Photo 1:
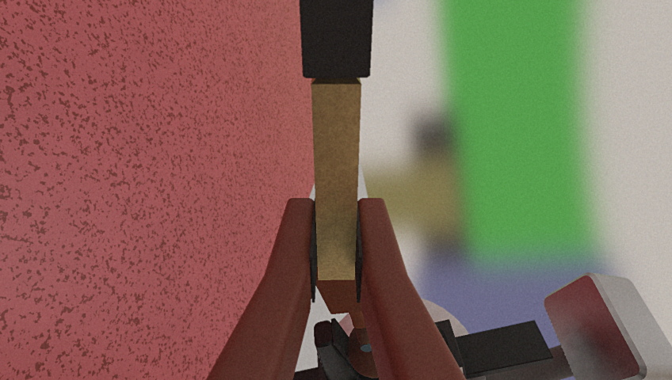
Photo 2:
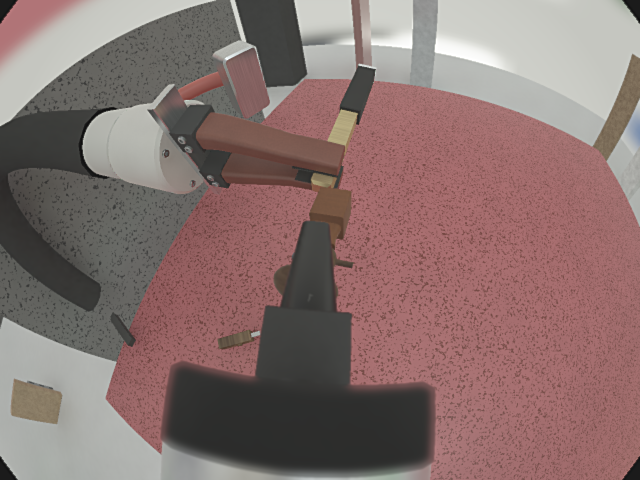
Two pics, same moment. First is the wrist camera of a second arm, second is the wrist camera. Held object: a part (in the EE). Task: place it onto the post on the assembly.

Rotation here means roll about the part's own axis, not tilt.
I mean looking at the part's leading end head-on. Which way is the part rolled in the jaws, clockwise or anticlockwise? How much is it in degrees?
clockwise, 9.0°

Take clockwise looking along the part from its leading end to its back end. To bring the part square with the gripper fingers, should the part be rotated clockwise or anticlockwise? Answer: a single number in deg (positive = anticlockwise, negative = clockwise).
9.0

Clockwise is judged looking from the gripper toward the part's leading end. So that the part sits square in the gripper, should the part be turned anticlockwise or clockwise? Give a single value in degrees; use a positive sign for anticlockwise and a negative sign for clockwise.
-9.0

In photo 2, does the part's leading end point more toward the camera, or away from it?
away
